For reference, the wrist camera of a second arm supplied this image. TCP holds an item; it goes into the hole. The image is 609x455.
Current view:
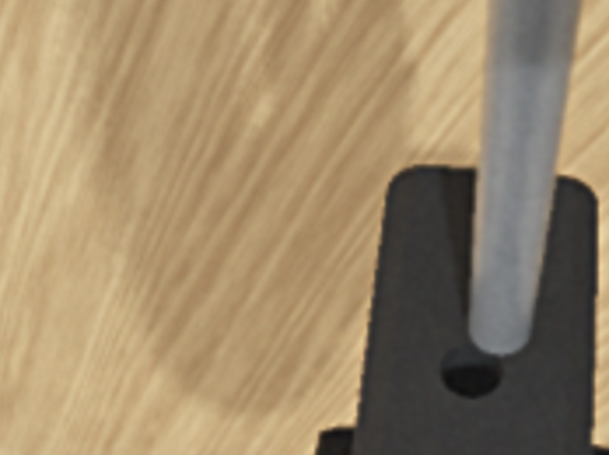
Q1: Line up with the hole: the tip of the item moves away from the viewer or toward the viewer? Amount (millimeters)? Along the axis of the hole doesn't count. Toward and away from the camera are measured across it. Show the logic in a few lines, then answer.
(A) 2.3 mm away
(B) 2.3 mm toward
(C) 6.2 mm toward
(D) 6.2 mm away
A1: Tip at [499, 331], hole at [471, 370]
Gap along the axis ≈ 2.3 mm
Pushed straight in, it lands at [497, 346]
Its miss has a component of 25.7 px away from the viewer
Scale that way ≈ 11.28 px/mm
Offset = 25.7 / 11.28 = 2.3 mm
Answer: B
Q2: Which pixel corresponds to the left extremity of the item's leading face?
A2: [476, 329]
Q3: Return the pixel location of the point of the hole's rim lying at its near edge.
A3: [469, 398]
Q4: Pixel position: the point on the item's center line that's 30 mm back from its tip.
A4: [530, 42]
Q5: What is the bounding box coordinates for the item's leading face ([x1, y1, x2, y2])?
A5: [476, 312, 522, 351]
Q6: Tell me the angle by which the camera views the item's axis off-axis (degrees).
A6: 31 deg
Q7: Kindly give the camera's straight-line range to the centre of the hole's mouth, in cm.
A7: 8.0 cm
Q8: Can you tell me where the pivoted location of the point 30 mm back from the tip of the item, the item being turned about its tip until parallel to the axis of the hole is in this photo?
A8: [530, 42]
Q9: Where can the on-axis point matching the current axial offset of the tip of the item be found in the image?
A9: [472, 355]
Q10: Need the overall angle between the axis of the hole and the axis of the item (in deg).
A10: 0 deg
